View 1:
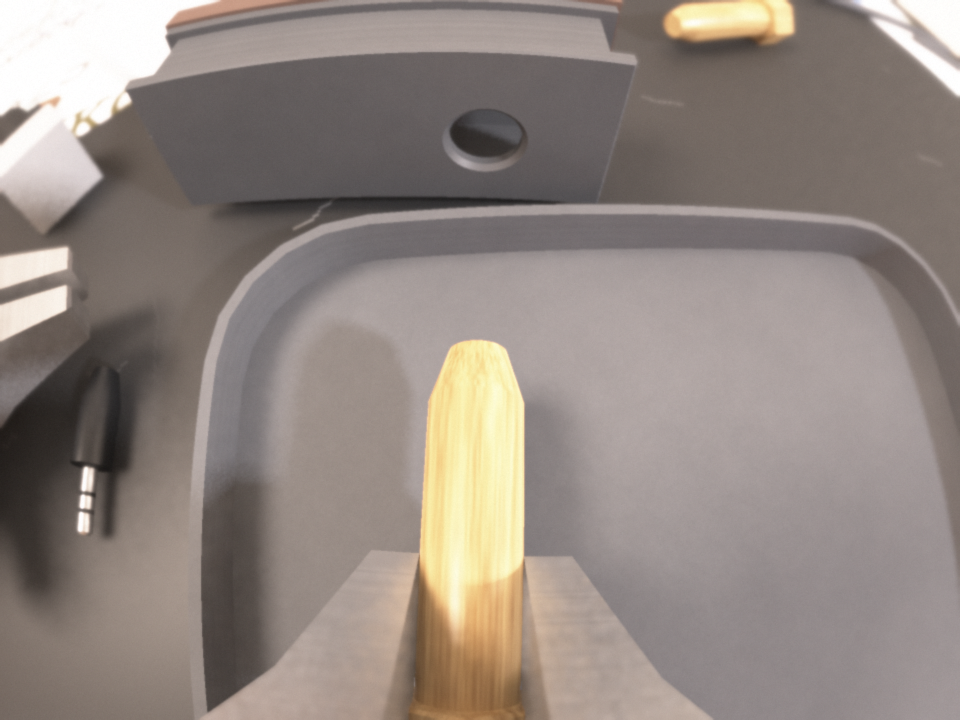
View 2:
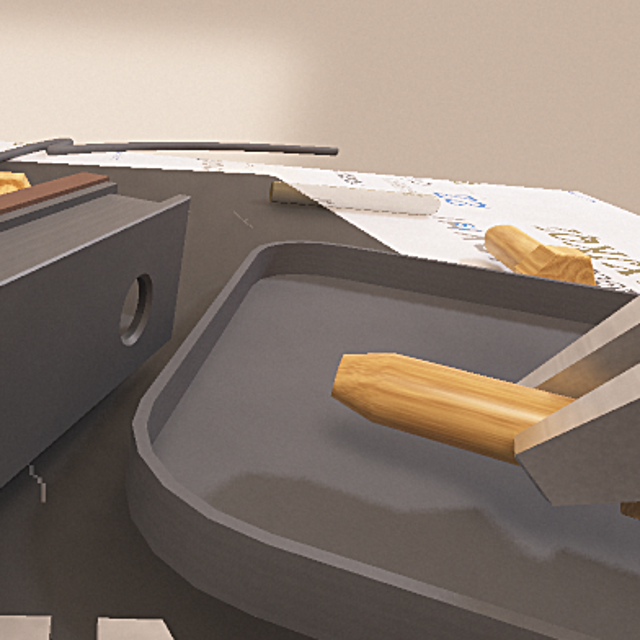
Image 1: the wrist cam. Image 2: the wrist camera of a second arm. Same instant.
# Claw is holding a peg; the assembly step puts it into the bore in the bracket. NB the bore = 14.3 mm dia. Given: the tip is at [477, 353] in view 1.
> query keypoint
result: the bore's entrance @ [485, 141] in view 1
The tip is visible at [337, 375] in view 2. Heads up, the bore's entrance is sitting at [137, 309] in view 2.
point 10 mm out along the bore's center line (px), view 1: [484, 177]
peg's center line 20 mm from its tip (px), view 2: [450, 406]
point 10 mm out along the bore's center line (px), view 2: [178, 321]
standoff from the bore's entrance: 44 mm
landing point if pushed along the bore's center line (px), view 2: [135, 320]
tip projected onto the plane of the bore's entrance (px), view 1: [484, 150]
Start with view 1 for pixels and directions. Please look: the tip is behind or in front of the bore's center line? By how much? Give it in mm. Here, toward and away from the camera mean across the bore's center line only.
behind, 2 mm
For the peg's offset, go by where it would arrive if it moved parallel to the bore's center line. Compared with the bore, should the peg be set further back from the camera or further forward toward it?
Further forward
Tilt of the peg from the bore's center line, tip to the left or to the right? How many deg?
0 degrees
